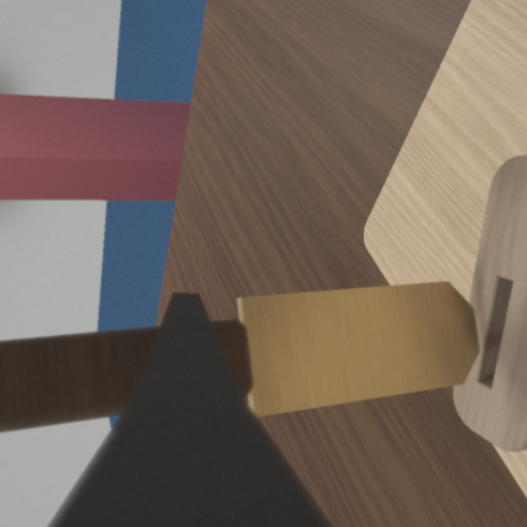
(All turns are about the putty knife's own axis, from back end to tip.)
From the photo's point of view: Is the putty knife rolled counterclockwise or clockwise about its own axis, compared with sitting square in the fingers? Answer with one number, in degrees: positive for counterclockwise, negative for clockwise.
23
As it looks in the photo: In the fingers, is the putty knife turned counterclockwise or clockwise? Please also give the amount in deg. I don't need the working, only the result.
counterclockwise, 23°
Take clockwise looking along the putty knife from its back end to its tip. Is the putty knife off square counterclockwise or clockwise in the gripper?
counterclockwise
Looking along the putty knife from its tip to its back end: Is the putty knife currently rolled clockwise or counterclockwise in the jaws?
clockwise
